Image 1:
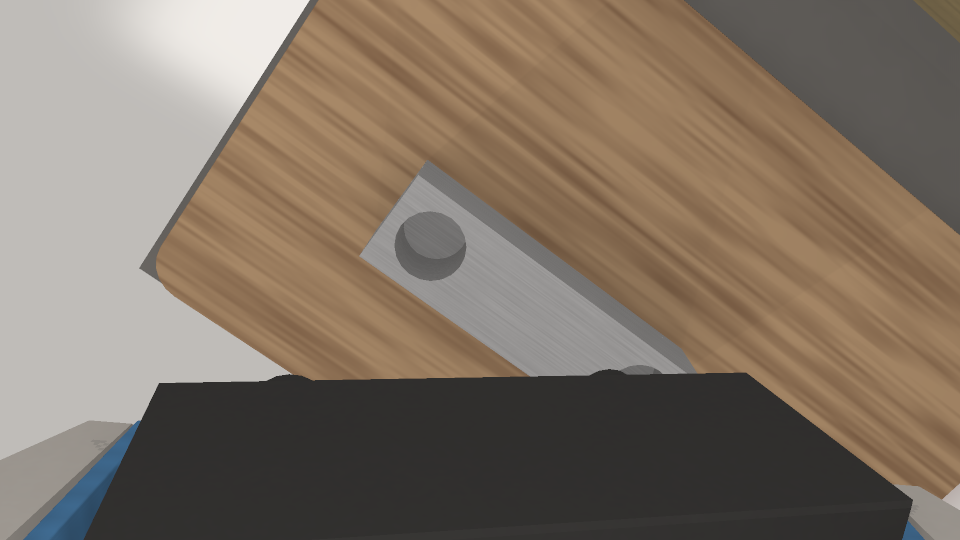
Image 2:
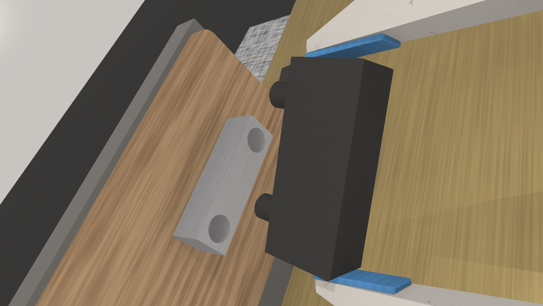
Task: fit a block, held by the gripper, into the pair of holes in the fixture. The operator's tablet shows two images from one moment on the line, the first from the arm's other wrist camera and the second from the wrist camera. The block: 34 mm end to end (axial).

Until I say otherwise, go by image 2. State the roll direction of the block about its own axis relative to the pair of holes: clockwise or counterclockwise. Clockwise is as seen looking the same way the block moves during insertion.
Counterclockwise
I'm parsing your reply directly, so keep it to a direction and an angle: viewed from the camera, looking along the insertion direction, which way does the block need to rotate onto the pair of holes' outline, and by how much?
clockwise 32°
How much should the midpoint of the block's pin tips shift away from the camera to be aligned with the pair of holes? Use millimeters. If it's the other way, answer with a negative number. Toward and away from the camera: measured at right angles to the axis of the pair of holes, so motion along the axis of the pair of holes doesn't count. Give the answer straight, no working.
3
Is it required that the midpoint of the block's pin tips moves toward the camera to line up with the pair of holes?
No
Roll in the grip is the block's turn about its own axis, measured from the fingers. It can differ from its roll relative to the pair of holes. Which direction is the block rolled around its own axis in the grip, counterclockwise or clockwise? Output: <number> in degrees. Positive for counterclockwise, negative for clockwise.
0
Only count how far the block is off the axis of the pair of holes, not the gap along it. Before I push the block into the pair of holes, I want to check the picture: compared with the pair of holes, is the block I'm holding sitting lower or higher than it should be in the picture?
higher
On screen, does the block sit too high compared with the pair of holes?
Yes
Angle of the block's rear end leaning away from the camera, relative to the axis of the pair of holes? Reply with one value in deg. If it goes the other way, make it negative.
1
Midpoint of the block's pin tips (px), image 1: (453, 403)
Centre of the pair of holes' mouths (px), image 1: (537, 323)
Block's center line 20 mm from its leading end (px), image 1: (493, 509)
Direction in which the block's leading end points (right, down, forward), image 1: [-0.21, -0.29, 0.93]
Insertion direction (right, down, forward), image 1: [0.01, -0.29, 0.96]
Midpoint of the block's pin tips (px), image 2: (269, 150)
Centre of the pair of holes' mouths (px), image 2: (239, 182)
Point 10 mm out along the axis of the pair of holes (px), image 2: (258, 182)
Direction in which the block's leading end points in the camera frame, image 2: [-0.73, -0.18, 0.66]
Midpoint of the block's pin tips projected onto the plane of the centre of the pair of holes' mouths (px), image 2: (230, 153)
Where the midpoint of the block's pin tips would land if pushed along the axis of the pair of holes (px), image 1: (460, 340)
